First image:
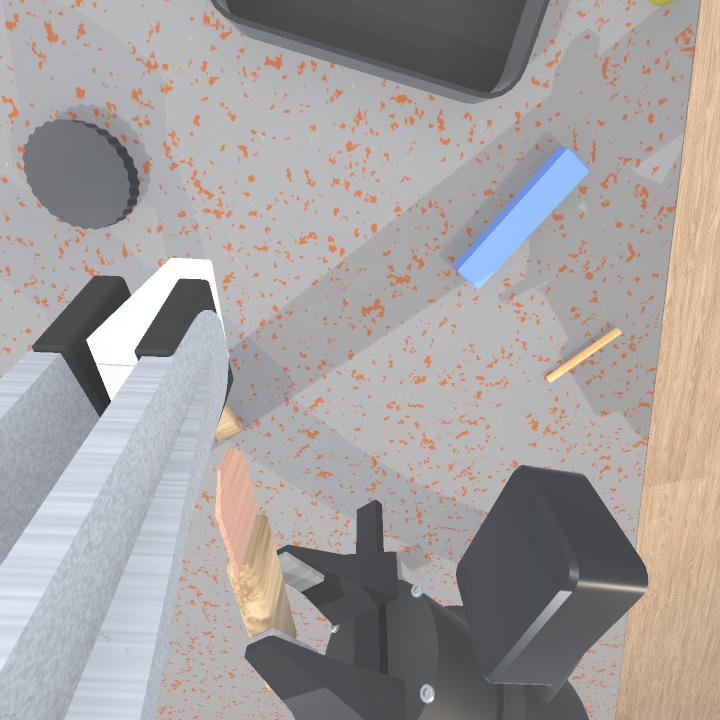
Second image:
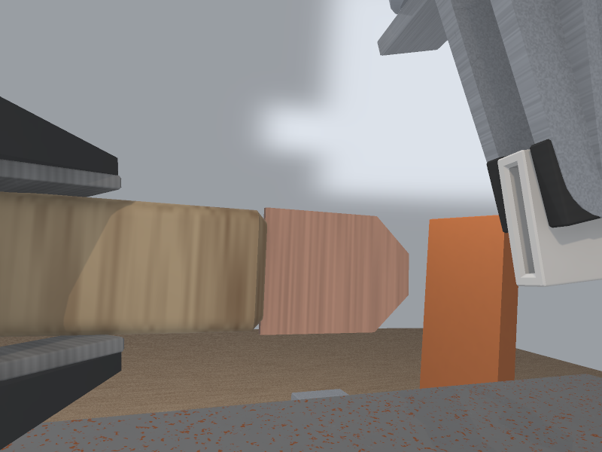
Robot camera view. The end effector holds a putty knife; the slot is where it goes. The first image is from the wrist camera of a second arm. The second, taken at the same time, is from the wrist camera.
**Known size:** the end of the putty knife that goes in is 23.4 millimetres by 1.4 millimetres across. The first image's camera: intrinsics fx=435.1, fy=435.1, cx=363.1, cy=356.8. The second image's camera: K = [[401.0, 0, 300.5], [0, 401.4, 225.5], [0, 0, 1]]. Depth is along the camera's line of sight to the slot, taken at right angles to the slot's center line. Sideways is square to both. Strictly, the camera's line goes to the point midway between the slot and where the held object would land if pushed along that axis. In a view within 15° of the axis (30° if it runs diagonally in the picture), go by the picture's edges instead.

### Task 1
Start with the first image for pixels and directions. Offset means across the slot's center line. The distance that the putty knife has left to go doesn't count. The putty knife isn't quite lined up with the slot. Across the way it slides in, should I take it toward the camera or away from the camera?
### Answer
toward
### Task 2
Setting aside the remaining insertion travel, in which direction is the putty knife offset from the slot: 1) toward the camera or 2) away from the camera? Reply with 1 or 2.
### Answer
2
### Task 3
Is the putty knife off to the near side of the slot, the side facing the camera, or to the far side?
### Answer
far
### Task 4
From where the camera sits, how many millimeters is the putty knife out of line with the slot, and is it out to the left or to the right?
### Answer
4.6 mm, to the right
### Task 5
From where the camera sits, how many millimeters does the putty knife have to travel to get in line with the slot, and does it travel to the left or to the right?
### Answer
4.6 mm, to the left
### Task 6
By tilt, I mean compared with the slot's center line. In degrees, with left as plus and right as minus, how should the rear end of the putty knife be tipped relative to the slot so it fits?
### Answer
+2°
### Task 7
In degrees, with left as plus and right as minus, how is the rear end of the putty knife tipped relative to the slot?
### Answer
-2°
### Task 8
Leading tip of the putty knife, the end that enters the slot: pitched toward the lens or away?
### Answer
Away
